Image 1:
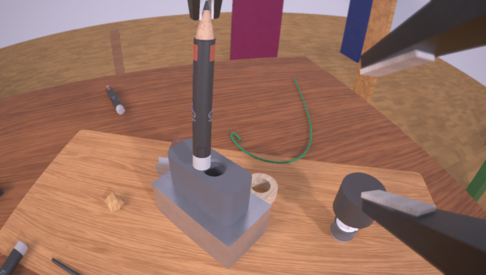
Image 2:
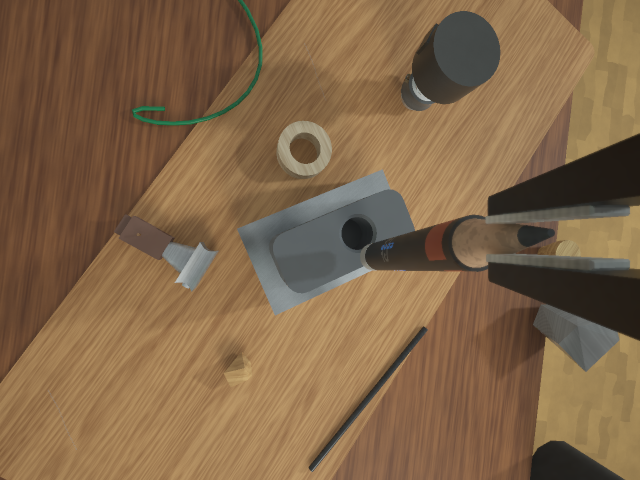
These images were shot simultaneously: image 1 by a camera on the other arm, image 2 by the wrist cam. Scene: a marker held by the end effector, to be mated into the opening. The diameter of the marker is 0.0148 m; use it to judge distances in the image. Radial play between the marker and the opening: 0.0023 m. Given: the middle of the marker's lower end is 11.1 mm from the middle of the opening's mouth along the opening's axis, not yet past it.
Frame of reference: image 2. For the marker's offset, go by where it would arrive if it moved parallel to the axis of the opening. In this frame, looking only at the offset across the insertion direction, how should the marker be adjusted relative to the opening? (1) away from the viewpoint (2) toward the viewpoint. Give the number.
2
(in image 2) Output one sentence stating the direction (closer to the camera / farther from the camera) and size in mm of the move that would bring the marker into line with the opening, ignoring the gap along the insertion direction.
Move it 5 mm closer to the camera.
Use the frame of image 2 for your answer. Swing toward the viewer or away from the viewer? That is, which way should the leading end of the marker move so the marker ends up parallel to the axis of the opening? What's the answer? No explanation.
toward
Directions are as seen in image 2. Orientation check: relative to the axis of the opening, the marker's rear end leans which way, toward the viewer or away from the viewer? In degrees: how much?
5° toward
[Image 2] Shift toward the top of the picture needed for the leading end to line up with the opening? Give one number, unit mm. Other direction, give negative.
13
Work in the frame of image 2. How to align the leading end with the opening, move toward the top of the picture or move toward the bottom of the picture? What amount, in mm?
13 mm up
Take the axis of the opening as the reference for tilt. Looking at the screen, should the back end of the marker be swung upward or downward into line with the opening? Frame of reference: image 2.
downward
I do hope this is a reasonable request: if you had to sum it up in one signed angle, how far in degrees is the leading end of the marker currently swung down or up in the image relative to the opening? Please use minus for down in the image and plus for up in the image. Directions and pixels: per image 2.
-4°
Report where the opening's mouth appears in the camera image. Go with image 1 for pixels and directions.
(214, 167)
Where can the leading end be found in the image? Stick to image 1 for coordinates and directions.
(201, 165)
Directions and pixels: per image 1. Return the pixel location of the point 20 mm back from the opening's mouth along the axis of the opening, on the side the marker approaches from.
(214, 150)
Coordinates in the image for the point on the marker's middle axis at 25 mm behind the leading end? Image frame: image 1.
(201, 140)
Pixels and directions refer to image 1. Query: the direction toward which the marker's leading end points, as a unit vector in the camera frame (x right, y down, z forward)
[-0.09, 0.86, 0.50]
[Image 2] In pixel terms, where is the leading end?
(372, 257)
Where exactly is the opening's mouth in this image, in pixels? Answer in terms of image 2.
(358, 233)
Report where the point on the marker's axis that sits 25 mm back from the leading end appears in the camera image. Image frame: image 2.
(385, 255)
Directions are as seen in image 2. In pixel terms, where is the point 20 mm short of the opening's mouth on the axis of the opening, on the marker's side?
(369, 232)
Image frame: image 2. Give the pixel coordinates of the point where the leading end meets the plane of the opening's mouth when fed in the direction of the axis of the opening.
(366, 256)
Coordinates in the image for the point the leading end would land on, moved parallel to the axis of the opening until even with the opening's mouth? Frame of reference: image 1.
(202, 175)
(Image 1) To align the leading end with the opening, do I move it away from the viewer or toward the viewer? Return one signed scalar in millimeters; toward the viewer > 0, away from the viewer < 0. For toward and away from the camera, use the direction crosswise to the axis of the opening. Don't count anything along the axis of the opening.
-9
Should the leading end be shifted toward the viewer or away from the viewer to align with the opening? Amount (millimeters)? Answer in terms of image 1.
9 mm away
